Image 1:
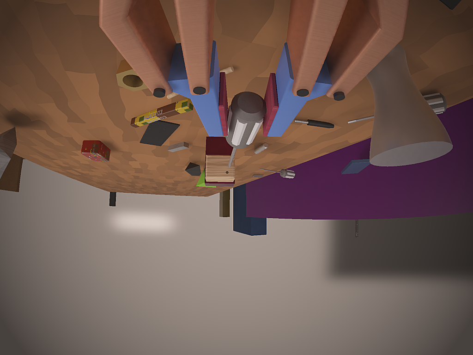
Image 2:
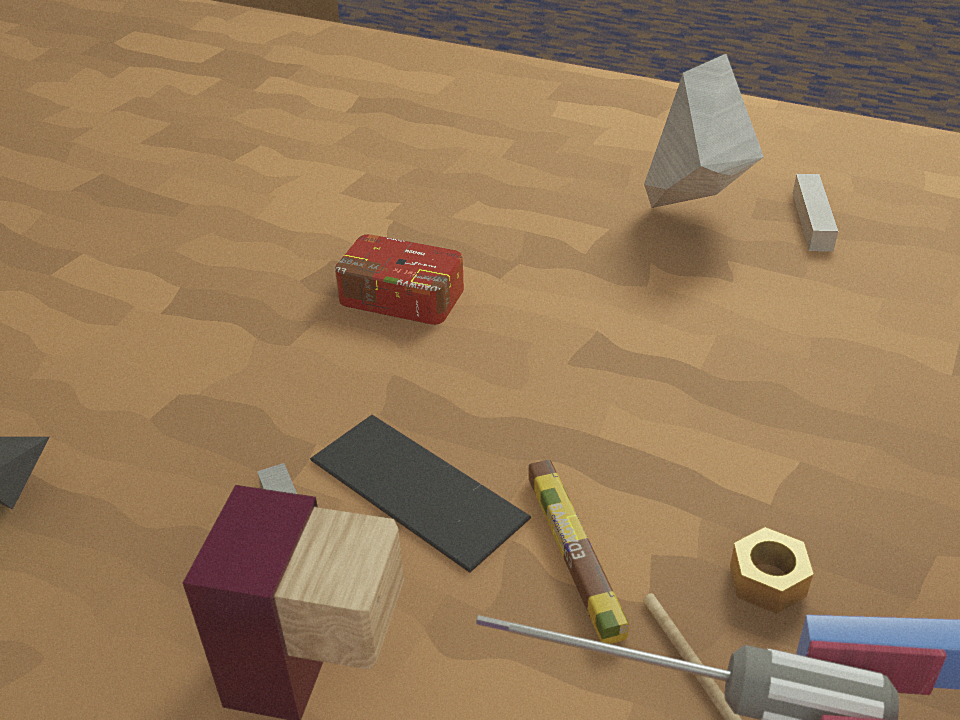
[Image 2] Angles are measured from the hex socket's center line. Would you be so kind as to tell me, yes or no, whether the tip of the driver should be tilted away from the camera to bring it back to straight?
Yes
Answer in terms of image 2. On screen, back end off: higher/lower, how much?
Lower, 3°
